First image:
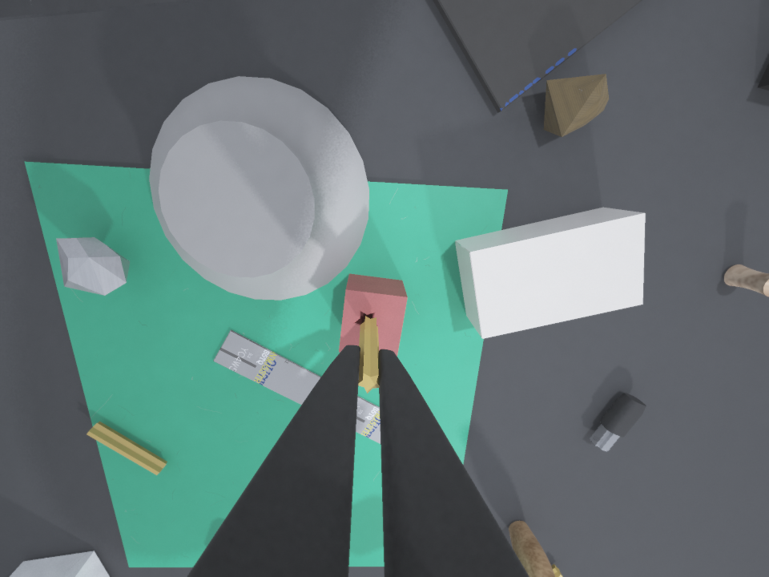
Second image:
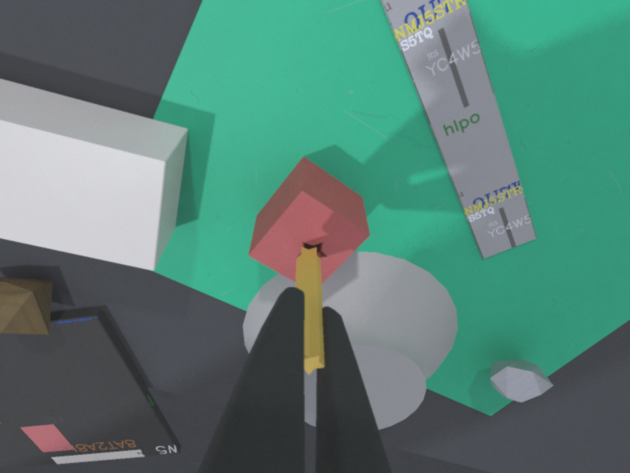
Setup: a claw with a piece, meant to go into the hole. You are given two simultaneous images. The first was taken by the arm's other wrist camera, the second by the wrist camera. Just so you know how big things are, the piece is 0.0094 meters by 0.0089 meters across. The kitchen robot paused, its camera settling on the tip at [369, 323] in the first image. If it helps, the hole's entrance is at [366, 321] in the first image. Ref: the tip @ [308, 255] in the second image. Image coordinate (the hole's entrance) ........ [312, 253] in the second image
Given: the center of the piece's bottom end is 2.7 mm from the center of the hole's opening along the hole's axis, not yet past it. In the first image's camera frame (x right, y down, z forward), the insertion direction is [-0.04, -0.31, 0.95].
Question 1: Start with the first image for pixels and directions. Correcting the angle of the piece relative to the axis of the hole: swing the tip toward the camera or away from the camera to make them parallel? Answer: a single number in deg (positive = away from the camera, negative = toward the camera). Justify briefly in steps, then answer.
If it were straight, the piece would be seen about 24° from end-on
It's seen about 25° from end-on
Its tail end leans 25 - 24 = 1° away from the camera, so its tip points toward the camera
=> 1
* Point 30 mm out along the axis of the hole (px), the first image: [365, 348]
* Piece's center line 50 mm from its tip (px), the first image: [369, 379]
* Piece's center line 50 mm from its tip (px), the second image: [309, 357]
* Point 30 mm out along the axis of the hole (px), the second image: [312, 307]
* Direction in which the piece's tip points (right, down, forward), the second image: [-0.01, -0.54, 0.84]
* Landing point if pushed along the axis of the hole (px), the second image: [308, 251]
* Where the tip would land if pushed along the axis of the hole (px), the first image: [369, 321]
